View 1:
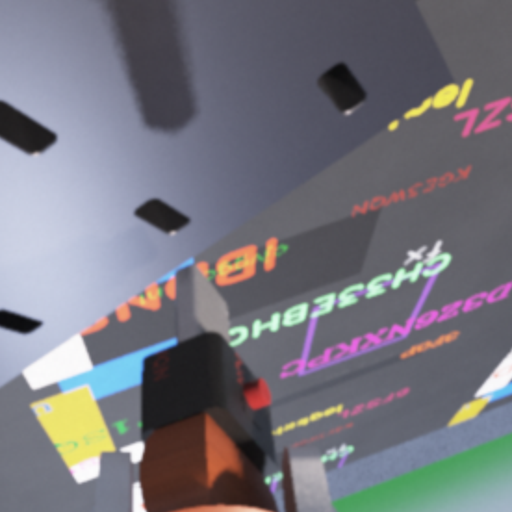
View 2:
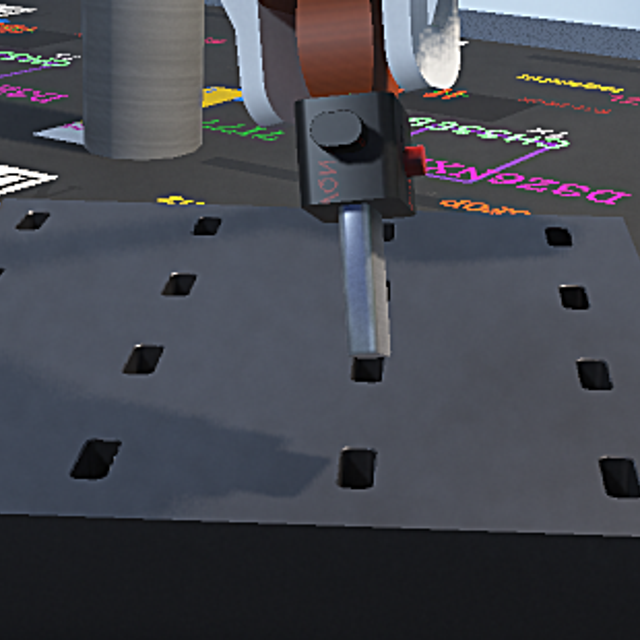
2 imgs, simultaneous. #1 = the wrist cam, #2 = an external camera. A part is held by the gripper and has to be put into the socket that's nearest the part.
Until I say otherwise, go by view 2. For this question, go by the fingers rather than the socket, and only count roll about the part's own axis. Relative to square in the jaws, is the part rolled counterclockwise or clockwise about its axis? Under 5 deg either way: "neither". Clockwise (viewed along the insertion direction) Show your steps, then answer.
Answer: Across its tip, its midline runs from (354, 357) to (384, 354)
Square in the fingers, that would run from (357, 357) to (381, 354)
So it's rolled about 29° counterclockwise
=> Counterclockwise

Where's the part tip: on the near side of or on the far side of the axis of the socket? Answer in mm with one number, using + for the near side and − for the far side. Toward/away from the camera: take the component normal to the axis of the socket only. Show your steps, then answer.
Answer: View 2: tip at (369, 356), socket at (356, 467)
View 1: tip at (201, 289), socket at (163, 217)
Let g be the gap along the axis, d the offset away from view 2's camera, and s the offset to the right in view 2
s ≈ 1.5 mm
In view 2 it looks 15.6 mm out along the axis: 0.9 g + 0.44 d = 15.6
In view 1 it looks 13.8 mm out along the axis: 0.85 g - 0.49 d - 0.21 s = 13.8
Solving: g = 17.0 mm, d = 0.7 mm
=> -0.7

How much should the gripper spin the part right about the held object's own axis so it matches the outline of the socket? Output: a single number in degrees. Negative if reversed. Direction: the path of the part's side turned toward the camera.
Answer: 7

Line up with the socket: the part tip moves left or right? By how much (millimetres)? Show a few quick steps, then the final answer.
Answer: Tip at (369, 356), socket at (356, 467)
Gap along the axis ≈ 17.0 mm
Pushed straight in, it lands at (367, 465)
Its miss has a component of 10.4 px right
Scale that way ≈ 6.9 px/mm
Offset = 10.4 / 6.9 = 1.5 mm
=> Left, 1.5 mm

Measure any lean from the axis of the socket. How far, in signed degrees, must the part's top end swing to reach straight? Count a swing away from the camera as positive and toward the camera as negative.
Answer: -24°

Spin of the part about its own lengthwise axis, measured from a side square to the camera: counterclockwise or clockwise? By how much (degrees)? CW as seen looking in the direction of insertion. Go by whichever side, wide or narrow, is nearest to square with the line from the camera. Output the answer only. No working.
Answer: Clockwise, 9 deg

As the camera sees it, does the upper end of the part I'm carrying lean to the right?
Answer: No

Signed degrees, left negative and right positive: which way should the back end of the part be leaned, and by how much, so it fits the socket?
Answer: +5°

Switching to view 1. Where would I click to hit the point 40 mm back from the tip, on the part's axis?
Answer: (213, 490)

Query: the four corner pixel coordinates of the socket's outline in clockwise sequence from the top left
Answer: (131, 212), (153, 196), (192, 221), (171, 235)

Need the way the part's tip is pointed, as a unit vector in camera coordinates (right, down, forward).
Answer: [-0.03, -0.75, 0.66]

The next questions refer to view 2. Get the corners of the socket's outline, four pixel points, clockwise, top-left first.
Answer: (342, 446), (376, 448), (372, 488), (336, 487)

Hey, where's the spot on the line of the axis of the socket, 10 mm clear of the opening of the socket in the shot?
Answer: (358, 403)

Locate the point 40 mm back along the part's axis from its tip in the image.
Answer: (350, 66)

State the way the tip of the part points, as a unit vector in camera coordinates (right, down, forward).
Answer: [0.07, 1.00, 0.05]

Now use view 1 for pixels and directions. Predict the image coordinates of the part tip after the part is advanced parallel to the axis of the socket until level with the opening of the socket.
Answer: (167, 211)
